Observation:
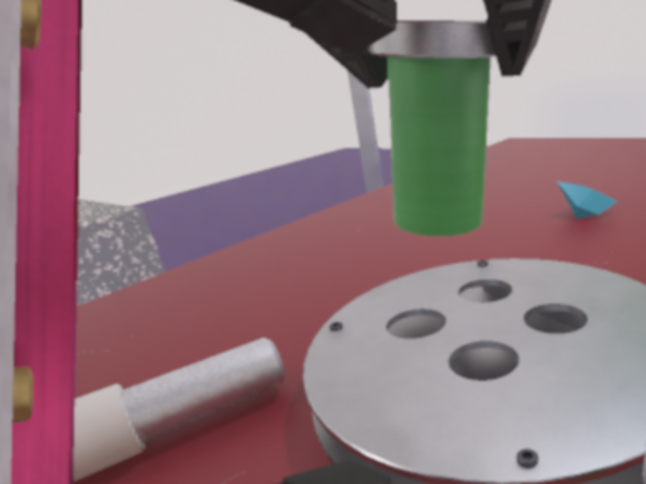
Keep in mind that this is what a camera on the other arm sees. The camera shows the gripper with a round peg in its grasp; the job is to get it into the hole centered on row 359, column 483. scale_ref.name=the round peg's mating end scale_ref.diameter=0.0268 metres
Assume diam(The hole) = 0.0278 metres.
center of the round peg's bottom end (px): [438, 219]
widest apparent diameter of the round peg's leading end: 88 px
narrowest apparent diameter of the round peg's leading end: 31 px
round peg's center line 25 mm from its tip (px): [438, 133]
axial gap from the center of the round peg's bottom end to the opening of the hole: 63.3 mm
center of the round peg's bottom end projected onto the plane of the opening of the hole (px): [455, 389]
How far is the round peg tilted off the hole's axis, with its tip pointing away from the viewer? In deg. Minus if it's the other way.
+3
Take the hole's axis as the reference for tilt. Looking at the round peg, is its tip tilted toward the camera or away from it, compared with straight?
away
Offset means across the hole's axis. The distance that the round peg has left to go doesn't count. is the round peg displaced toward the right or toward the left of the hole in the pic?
toward the left
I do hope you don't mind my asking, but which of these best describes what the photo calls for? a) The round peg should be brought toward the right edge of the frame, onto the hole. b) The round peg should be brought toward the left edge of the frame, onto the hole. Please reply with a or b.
a
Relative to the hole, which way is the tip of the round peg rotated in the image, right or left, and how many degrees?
Left, 6 degrees
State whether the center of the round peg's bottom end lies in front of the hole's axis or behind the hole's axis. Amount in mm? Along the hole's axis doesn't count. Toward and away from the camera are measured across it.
17.9 mm in front
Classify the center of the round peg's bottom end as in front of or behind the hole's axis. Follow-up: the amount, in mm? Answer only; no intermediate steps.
17.9 mm in front
